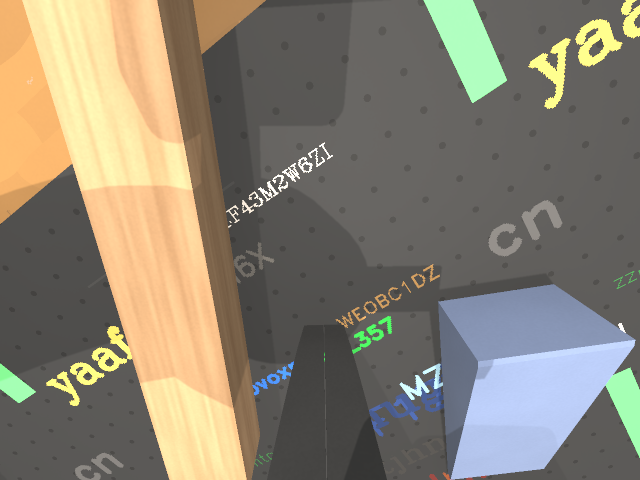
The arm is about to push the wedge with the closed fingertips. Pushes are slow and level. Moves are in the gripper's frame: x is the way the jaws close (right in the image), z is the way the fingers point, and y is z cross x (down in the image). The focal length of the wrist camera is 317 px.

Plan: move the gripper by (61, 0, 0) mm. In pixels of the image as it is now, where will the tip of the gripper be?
(501, 327)

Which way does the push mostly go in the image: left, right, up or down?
right

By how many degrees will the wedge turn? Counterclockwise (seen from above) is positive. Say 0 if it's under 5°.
-28
